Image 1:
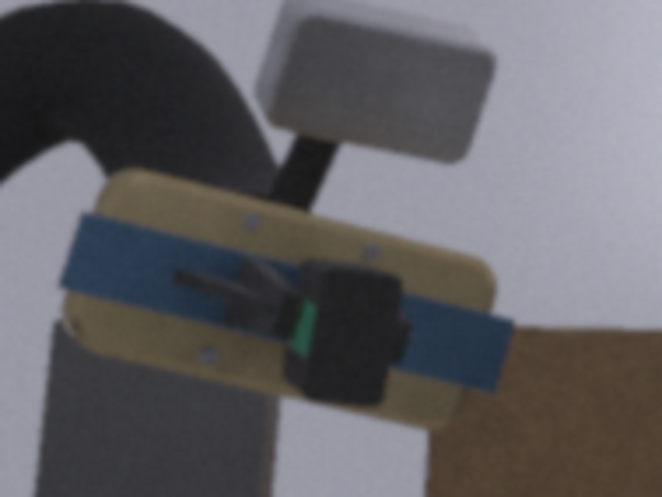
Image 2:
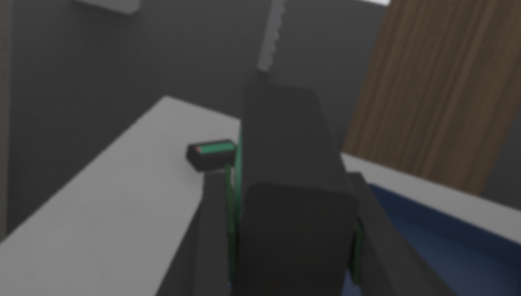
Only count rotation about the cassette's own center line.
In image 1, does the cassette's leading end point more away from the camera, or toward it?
Toward
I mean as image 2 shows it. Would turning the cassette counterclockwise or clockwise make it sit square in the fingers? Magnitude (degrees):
7° counterclockwise
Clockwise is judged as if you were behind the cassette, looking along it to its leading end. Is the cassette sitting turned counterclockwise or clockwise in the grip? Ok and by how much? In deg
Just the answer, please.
7° clockwise
